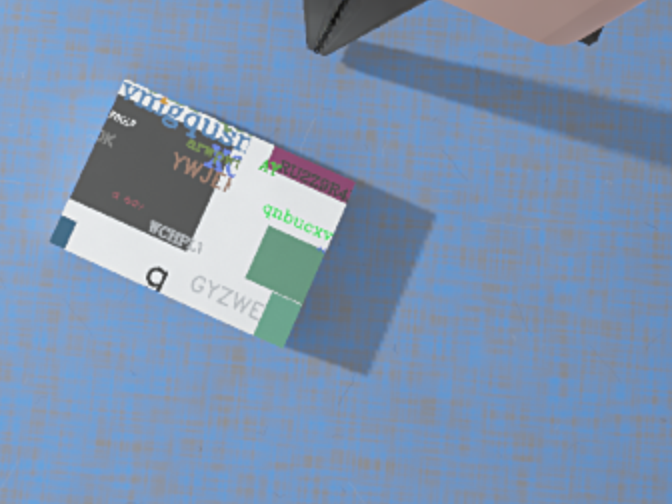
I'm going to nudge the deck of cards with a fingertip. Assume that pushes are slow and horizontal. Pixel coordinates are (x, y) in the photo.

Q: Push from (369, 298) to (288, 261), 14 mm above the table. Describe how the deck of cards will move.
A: It slides along with almost no turn.
